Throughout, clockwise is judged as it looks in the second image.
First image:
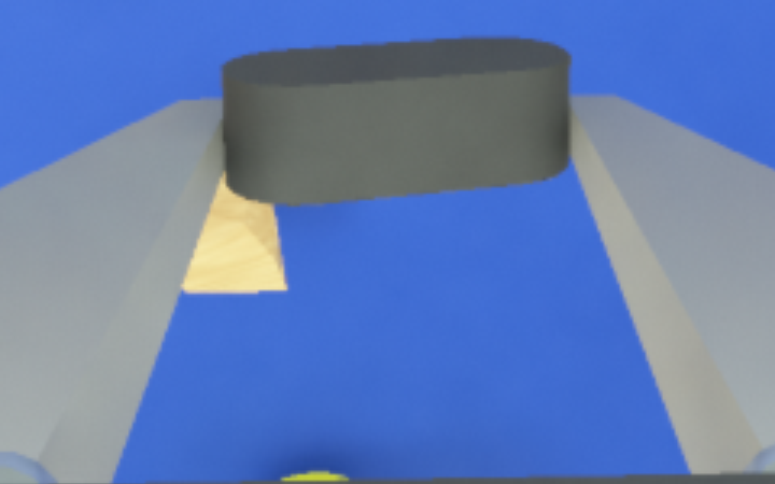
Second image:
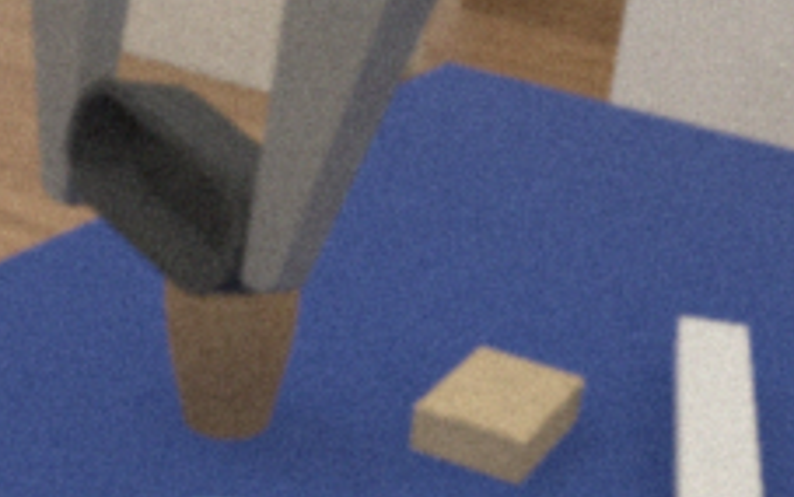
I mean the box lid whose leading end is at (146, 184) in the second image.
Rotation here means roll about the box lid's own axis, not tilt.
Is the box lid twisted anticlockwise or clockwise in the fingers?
clockwise
